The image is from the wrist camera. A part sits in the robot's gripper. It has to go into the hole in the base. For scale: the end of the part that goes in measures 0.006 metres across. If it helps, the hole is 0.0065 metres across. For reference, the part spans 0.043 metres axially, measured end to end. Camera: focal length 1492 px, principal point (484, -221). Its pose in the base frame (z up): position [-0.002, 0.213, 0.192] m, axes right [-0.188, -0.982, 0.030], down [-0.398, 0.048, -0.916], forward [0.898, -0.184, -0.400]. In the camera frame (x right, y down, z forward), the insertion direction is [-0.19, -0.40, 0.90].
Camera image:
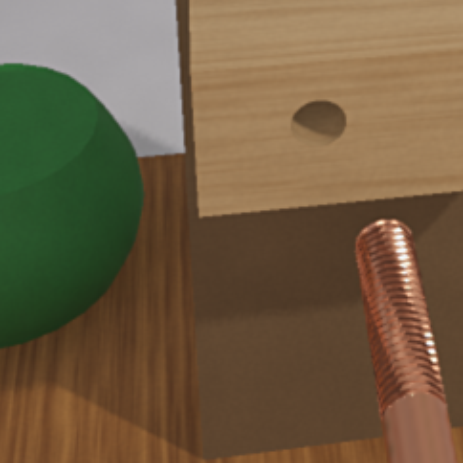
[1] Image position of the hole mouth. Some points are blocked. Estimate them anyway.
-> (318, 123)
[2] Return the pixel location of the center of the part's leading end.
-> (384, 241)
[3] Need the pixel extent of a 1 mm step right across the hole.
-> 8.7
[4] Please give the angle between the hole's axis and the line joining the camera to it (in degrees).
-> 37°
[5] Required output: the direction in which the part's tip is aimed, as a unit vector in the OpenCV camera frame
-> [-0.18, -0.40, 0.90]
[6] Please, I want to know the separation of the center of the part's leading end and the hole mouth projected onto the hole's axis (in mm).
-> 26.3 mm
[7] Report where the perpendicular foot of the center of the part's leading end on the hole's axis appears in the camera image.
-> (341, 280)
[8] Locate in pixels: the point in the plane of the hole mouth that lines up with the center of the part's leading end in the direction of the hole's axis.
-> (355, 88)
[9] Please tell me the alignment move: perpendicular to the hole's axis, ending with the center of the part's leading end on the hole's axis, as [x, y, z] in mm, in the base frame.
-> [0.0, 4.3, -4.4]
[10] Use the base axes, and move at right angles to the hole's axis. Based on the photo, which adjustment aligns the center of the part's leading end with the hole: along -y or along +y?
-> +y
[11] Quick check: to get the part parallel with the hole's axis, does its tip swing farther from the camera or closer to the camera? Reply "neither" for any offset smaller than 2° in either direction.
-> neither
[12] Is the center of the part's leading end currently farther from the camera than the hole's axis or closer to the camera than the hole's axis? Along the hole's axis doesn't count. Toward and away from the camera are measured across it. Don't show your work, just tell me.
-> Closer
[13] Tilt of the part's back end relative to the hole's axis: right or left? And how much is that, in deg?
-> Left, 1°
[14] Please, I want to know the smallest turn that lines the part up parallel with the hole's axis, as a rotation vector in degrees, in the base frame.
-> [0, 0, 1]
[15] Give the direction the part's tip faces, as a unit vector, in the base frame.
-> [1.00, -0.01, 0.00]
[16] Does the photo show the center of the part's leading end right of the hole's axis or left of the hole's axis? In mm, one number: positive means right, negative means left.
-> +4.8
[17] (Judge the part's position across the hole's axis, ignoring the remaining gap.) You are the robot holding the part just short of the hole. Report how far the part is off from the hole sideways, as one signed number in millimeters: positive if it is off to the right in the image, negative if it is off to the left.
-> +4.8 mm
